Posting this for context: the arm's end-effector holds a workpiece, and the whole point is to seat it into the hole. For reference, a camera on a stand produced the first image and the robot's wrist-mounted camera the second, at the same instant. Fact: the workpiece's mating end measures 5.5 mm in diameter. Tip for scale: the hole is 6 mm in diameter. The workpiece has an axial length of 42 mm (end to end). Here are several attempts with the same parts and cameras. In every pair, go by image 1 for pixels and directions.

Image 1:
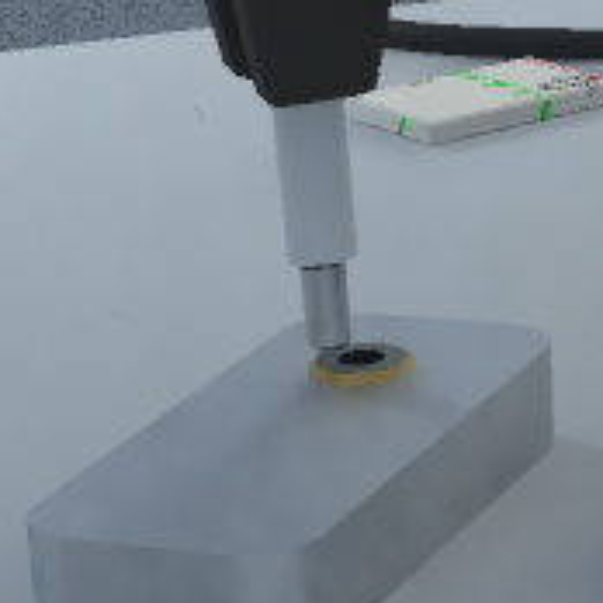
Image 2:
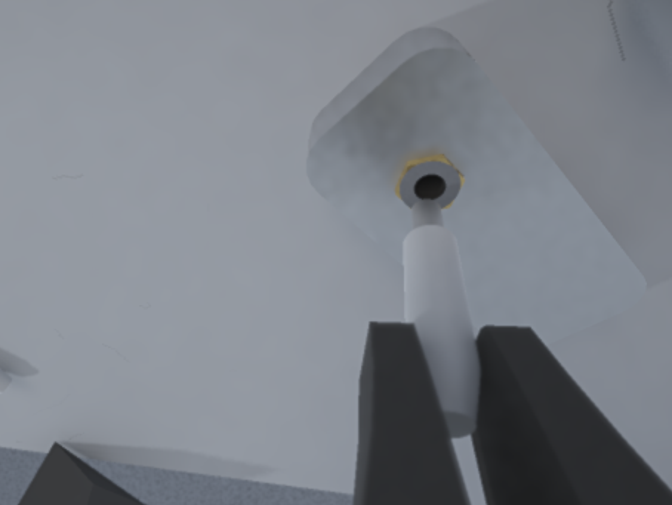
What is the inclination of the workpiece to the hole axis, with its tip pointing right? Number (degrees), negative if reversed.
2
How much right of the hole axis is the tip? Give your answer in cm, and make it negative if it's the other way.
-0.36
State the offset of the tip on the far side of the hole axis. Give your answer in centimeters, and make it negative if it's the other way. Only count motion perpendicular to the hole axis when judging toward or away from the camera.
-0.07

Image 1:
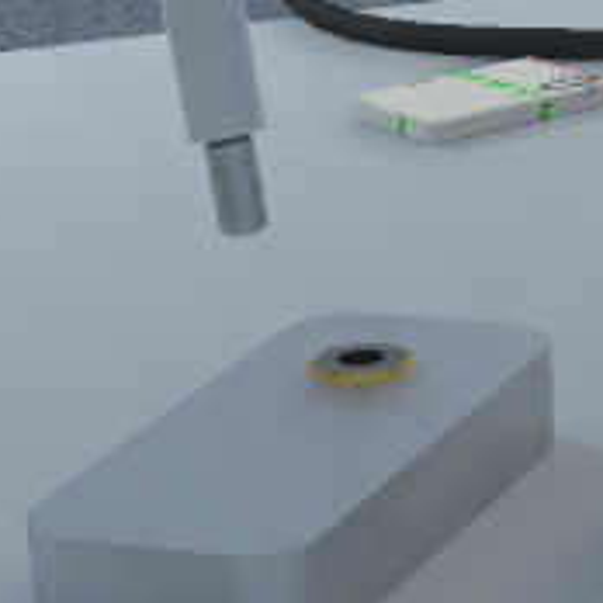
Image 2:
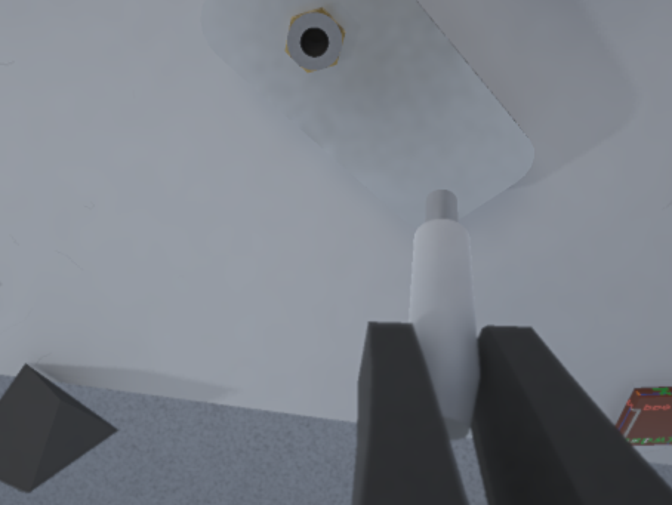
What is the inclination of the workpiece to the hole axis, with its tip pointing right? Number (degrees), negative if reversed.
6
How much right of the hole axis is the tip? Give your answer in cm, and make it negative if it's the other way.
-1.23
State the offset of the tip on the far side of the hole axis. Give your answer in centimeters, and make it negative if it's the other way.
-2.96

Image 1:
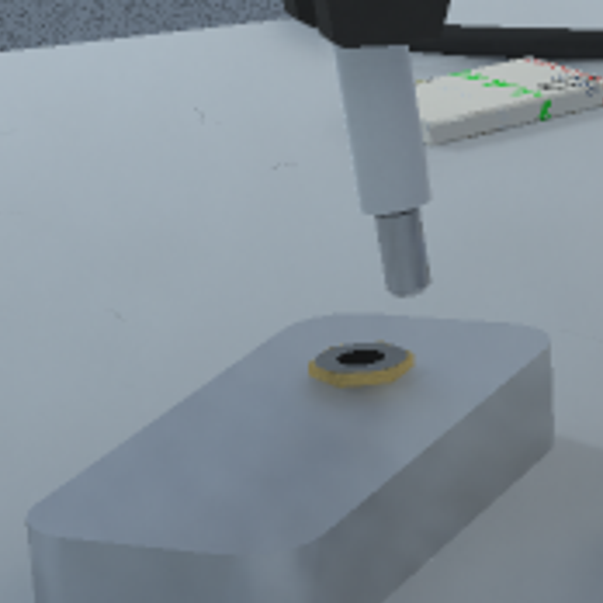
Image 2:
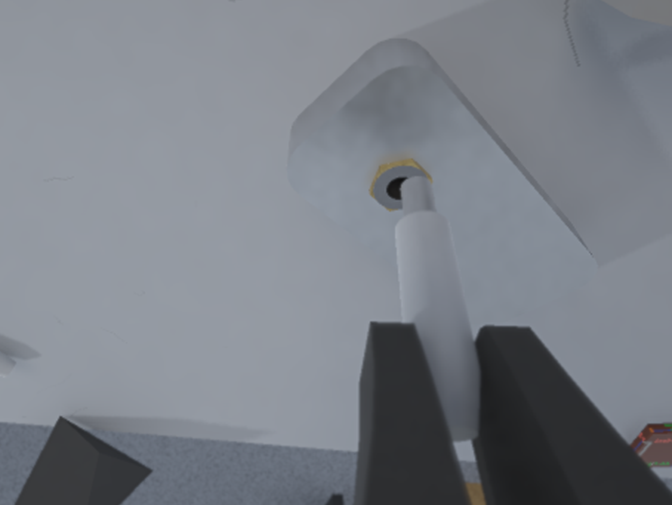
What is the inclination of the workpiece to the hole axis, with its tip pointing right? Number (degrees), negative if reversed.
6
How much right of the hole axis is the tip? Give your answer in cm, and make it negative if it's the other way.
0.64
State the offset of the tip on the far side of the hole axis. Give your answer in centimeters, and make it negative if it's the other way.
0.14
